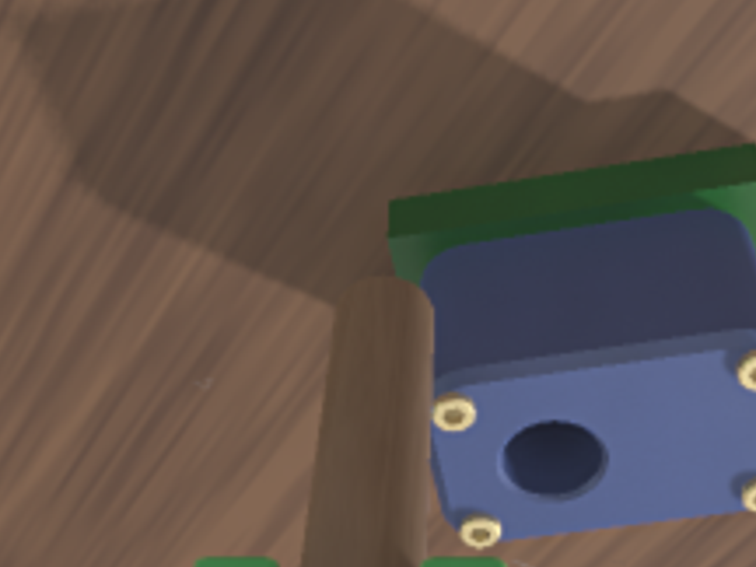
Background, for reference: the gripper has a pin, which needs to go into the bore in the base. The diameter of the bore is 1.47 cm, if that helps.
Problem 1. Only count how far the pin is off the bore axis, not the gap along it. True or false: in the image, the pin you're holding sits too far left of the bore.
True
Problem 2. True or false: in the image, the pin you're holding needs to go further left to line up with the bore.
False
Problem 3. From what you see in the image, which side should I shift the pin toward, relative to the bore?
The right
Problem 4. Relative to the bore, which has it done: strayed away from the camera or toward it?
toward
